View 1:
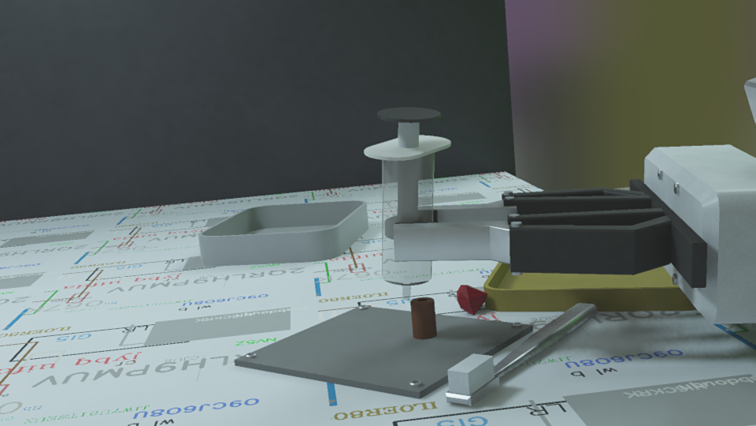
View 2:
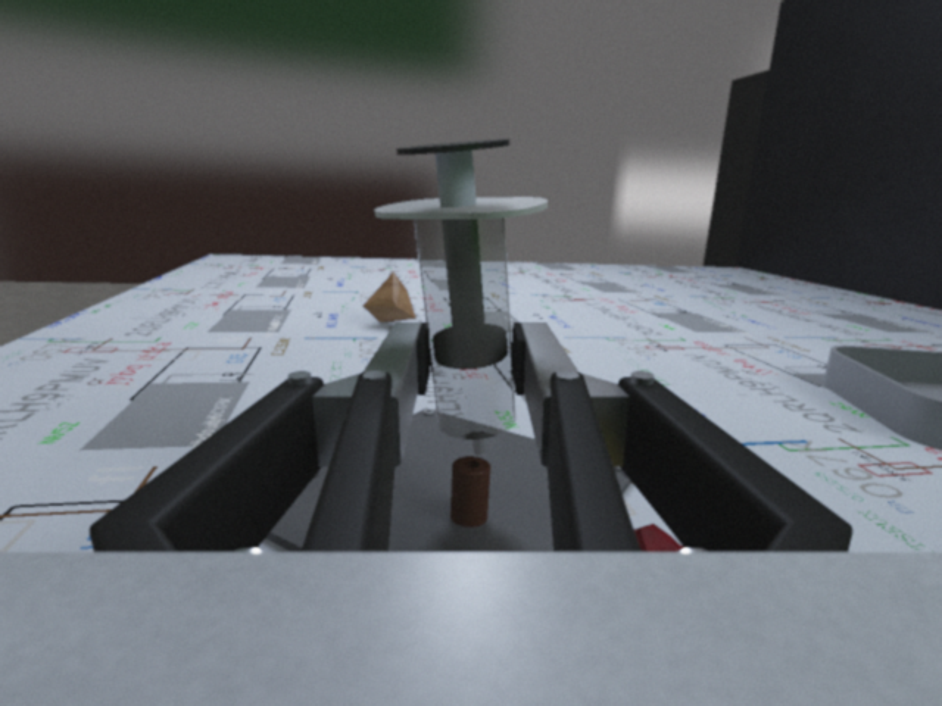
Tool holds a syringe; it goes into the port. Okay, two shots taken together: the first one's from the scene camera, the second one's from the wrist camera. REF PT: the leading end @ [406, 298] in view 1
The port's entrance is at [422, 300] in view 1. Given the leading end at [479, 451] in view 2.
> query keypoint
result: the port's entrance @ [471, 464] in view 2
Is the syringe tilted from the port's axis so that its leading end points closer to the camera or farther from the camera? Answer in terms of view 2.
Farther
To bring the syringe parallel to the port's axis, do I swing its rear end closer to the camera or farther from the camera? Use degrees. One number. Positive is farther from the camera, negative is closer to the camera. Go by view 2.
6.0
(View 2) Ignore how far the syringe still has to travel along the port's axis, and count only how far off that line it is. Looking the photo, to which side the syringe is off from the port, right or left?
Right
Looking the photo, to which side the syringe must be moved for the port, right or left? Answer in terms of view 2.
Left
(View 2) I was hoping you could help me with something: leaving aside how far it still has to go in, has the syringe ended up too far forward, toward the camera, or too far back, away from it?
back
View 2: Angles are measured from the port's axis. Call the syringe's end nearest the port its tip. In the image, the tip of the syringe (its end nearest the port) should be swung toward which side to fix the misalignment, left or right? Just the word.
left
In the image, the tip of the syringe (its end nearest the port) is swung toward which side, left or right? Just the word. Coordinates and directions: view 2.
right
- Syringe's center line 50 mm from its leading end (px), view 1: [407, 198]
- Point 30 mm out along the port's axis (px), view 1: [417, 238]
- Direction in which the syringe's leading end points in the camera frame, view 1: [0.00, 0.96, 0.29]
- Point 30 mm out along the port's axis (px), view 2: [476, 367]
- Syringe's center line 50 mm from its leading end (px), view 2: [466, 296]
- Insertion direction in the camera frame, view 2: [-0.05, 0.96, 0.27]
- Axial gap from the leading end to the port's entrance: 0.4 mm
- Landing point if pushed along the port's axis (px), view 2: [479, 453]
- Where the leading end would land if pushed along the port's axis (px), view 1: [406, 299]
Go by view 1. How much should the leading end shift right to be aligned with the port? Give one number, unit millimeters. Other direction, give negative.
7.4
